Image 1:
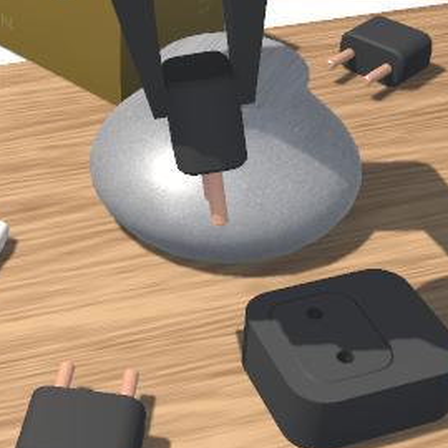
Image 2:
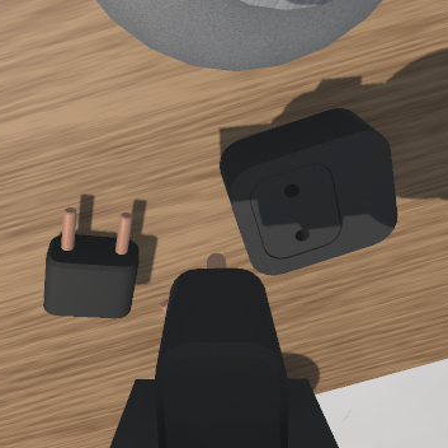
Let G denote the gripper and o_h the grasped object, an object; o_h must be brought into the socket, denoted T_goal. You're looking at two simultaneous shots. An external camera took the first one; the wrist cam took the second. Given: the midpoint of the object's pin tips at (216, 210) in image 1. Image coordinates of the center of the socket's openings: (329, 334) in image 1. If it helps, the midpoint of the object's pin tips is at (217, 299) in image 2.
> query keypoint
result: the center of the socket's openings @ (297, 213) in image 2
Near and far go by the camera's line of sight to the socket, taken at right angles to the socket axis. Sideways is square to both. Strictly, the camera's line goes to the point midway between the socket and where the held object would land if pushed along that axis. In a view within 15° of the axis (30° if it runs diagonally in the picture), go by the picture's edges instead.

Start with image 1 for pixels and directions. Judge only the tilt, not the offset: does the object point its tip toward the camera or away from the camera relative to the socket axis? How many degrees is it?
14° toward
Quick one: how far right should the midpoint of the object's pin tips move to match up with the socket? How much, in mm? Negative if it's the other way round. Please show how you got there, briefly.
Tip at (216, 210), socket at (329, 334)
Gap along the axis ≈ 40.3 mm
Pushed straight in, it lands at (210, 320)
Its miss has a component of 120.5 px left
Scale that way ≈ 3.48 px/mm
Offset = 120.5 / 3.48 = 34.6 mm
Final answer: 34.6
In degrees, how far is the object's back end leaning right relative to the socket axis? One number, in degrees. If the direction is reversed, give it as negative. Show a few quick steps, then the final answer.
Tip at (216, 210)
30 mm back along its center line: (201, 104)
If it were straight, that would be at (222, 116)
The difference has a component of 23.5 px left
At about 3.88 px/mm, that's 23.5 / 3.88 = 6.1 mm
Its back end leans asin(6.1 / 30) = 12° that way, so its tip points right
Final answer: -12
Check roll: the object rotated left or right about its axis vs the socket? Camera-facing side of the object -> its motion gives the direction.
Left
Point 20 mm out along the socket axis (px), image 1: (337, 282)
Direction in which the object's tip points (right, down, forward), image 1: [0.16, 0.93, 0.34]
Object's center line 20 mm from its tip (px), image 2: (219, 356)
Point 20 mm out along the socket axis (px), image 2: (320, 253)
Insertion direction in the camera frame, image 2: [-0.11, -0.43, 0.90]
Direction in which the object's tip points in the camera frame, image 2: [0.05, -0.16, 0.99]
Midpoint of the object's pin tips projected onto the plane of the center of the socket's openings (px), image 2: (196, 203)
